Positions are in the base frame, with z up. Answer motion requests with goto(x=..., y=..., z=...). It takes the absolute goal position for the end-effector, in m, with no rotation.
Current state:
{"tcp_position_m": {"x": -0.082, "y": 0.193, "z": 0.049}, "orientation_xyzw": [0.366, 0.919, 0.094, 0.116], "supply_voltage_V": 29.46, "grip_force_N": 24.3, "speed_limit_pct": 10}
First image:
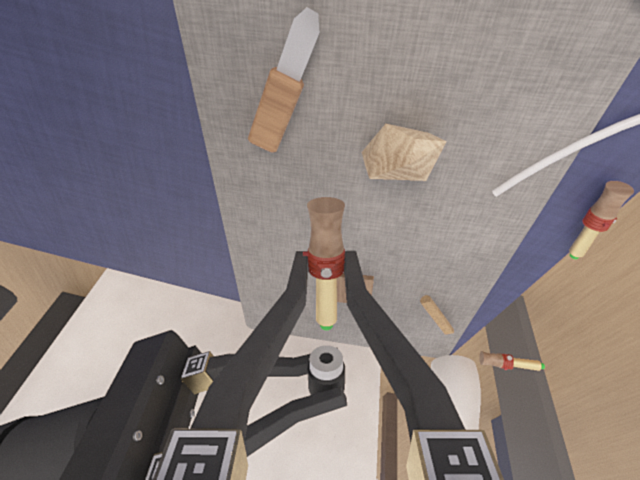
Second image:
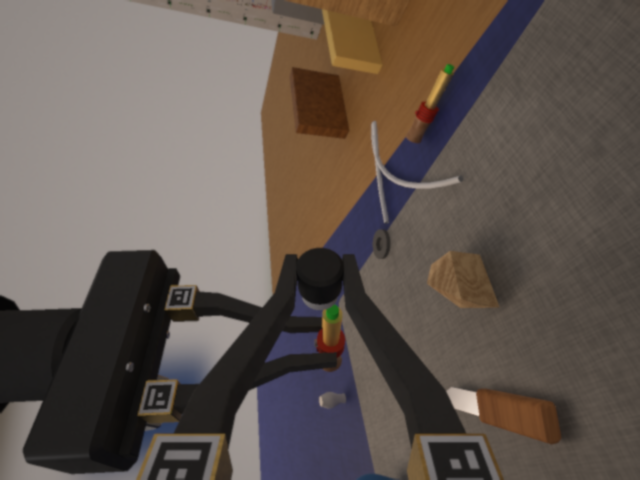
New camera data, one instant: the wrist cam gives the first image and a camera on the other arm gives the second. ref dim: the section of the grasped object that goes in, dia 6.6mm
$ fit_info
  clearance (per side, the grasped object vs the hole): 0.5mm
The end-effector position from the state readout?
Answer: {"x": -0.082, "y": 0.193, "z": 0.049}
